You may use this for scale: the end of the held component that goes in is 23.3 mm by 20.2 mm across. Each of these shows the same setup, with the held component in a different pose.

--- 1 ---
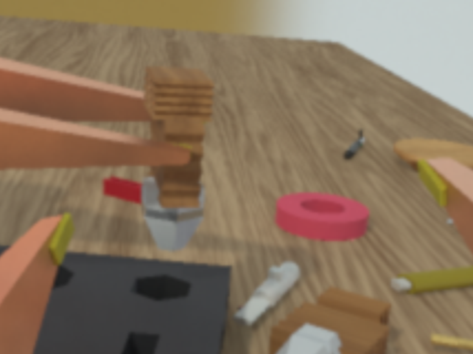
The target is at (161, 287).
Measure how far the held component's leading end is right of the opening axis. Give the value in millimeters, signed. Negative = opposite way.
2.5

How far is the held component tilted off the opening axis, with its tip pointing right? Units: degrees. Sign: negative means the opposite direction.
0

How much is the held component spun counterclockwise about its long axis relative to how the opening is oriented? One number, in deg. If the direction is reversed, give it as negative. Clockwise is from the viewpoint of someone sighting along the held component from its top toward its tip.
16

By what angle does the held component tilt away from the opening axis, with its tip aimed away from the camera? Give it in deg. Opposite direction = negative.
0

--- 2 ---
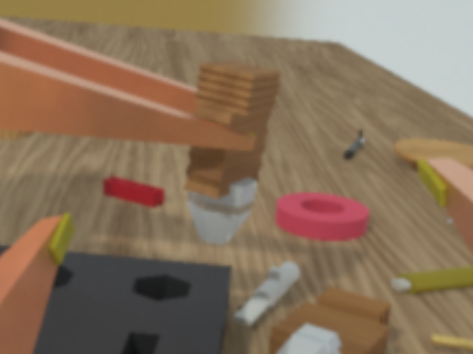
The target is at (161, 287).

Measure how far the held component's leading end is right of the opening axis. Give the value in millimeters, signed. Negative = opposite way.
18.1

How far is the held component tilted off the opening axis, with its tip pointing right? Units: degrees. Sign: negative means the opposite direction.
-5

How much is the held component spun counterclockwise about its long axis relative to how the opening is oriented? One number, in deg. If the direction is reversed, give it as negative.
-22

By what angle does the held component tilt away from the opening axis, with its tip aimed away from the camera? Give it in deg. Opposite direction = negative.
-1

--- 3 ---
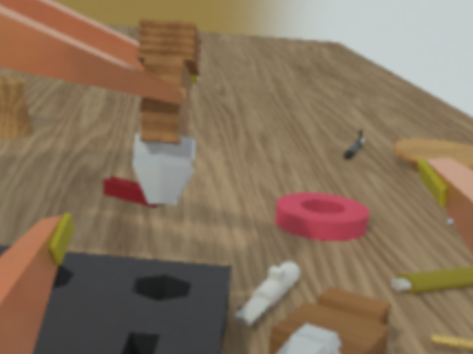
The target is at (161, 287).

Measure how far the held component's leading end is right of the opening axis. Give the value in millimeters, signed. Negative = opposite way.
-1.1

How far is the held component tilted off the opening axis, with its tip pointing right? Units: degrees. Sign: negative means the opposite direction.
-1

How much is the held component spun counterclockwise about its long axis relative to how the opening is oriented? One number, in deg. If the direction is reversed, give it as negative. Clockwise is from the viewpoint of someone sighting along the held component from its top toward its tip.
0

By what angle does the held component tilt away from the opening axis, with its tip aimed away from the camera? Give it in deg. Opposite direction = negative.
-19

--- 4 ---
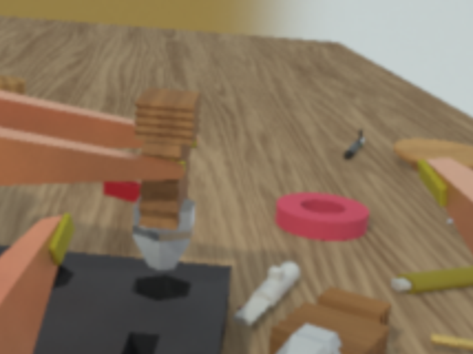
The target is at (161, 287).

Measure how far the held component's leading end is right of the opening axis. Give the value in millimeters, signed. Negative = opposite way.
0.0

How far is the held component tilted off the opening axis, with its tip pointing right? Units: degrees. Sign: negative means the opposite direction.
0

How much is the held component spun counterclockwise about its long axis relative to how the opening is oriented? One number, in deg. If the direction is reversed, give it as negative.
0

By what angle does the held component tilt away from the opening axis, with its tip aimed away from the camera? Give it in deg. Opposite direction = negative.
0

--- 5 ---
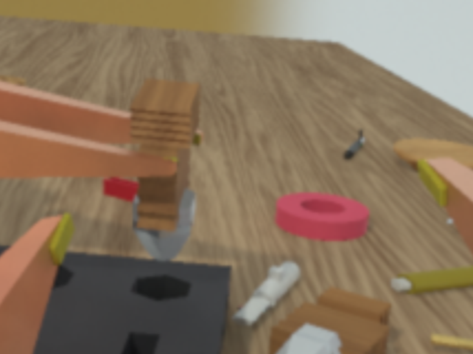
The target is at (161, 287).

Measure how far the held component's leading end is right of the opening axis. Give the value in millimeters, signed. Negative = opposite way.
0.3

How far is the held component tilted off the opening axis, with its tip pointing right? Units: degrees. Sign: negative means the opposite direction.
1

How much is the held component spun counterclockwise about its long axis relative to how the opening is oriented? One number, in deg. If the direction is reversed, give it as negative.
-1

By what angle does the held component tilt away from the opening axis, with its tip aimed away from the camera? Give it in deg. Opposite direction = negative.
10

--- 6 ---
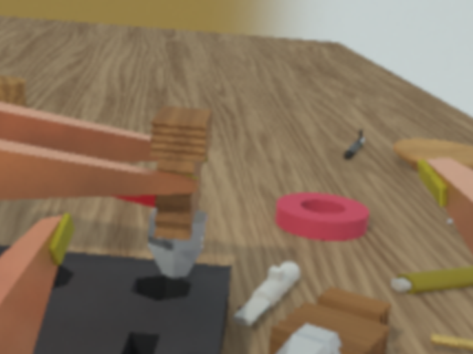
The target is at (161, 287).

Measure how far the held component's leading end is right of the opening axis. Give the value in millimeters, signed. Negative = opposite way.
5.0

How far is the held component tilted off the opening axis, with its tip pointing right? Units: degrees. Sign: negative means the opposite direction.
0

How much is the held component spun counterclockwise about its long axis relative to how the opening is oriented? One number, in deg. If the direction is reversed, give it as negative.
0

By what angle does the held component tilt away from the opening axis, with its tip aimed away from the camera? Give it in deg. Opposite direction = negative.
0

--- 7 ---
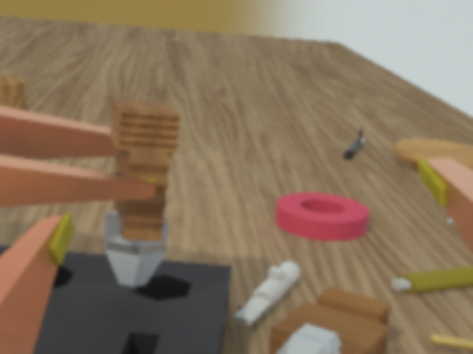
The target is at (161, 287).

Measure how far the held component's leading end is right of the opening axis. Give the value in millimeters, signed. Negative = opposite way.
-10.7

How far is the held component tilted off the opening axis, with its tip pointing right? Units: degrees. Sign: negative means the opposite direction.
-3

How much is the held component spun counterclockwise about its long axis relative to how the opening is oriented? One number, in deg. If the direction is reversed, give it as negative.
17

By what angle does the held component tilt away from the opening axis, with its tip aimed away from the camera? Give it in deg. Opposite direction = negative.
-4

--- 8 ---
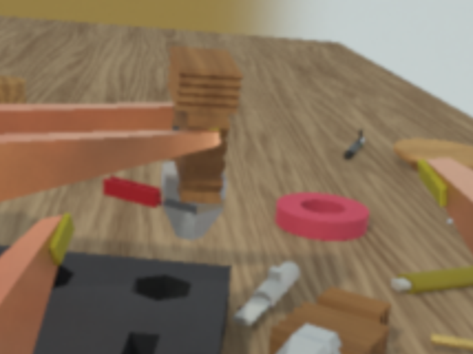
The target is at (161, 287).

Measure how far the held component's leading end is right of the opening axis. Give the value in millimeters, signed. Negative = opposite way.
8.6

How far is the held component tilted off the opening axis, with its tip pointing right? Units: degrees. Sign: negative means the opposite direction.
-2

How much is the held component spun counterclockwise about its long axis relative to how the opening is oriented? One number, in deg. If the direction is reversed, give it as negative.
14

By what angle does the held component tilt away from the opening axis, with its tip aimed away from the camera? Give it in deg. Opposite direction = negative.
8
